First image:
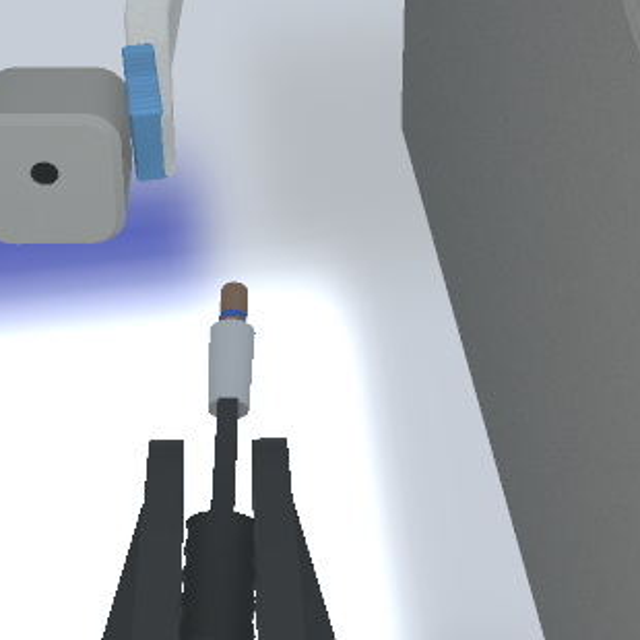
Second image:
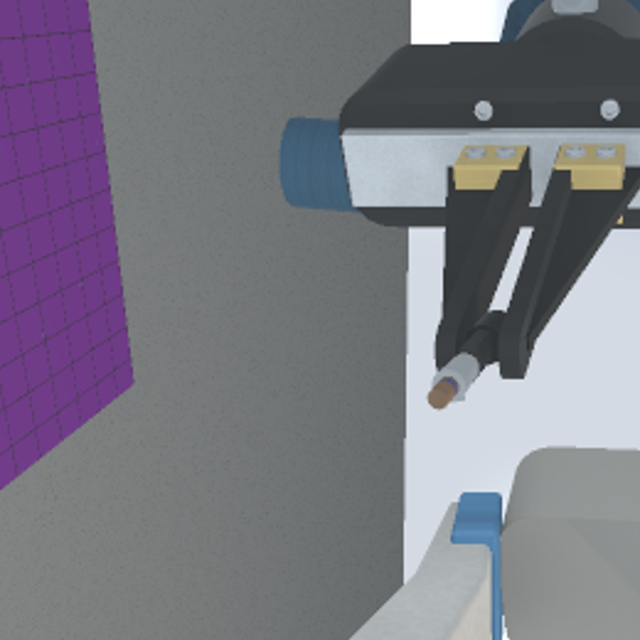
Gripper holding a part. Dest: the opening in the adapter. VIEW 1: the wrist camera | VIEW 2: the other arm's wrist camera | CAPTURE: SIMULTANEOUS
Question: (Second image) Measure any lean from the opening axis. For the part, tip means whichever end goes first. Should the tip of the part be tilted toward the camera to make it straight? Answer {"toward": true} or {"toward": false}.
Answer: {"toward": false}

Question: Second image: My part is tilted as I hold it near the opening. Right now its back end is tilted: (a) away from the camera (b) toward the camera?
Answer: a

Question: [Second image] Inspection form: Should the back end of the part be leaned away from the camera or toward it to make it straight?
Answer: The back end should be leaned 12° toward the camera.

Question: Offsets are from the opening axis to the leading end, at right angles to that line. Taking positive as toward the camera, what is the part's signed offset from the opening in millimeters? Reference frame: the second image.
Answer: -8.7 mm

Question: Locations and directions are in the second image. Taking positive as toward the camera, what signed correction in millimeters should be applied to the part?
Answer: +8.7 mm

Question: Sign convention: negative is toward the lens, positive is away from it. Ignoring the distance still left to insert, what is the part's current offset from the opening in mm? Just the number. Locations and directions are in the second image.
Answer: 8.7

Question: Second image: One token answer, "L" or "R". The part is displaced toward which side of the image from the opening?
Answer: L

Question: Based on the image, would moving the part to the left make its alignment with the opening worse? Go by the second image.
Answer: Yes

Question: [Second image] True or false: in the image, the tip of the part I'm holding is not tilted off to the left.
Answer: False

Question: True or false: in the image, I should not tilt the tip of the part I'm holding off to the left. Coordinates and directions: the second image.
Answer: True

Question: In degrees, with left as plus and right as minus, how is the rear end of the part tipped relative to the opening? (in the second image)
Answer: -7°
